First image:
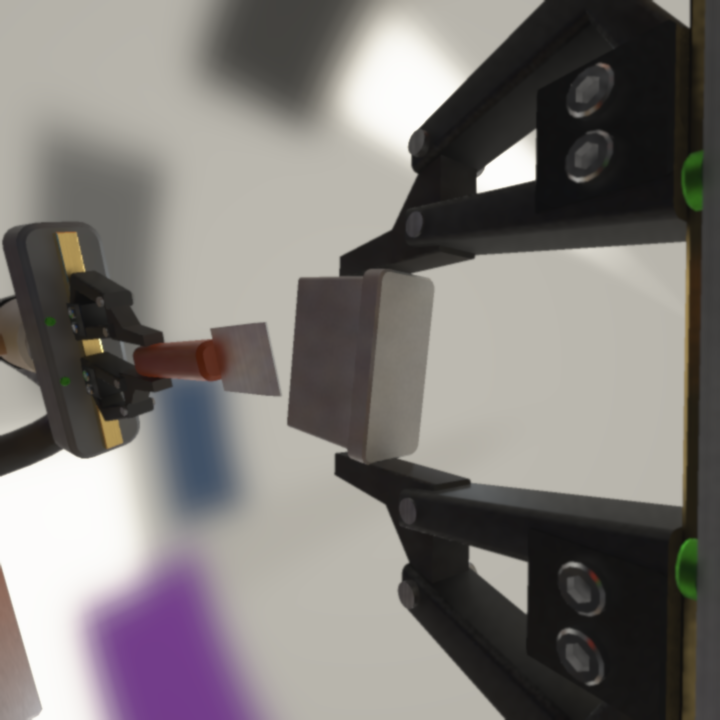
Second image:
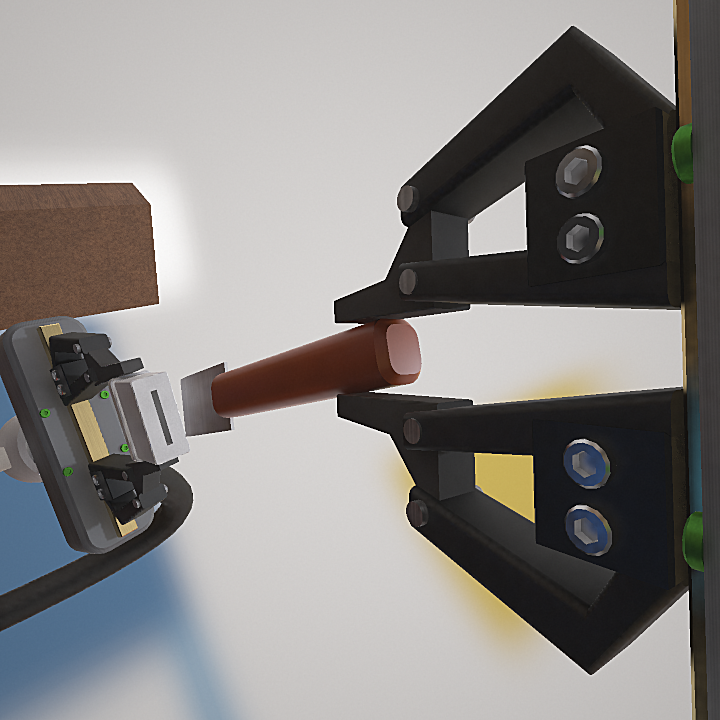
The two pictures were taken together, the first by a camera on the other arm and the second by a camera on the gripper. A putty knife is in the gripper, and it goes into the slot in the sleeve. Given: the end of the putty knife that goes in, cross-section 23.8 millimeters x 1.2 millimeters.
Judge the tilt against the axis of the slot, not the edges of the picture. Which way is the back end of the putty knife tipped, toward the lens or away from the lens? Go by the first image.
Away from the lens
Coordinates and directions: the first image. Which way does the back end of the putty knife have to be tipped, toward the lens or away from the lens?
Toward the lens
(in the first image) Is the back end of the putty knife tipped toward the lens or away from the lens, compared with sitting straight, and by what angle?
Away from the lens, 4°
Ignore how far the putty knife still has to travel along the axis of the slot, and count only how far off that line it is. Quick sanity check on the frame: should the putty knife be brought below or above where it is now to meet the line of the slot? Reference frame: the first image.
Above
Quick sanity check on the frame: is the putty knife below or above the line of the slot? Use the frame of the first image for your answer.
Below
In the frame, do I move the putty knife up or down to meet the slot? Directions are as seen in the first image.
up
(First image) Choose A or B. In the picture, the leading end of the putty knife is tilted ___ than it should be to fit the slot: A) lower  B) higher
B
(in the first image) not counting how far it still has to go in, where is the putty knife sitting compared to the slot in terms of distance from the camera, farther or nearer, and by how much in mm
farther, 2.8 mm
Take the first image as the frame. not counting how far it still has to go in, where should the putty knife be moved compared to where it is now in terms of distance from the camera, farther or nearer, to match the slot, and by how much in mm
nearer, 2.8 mm
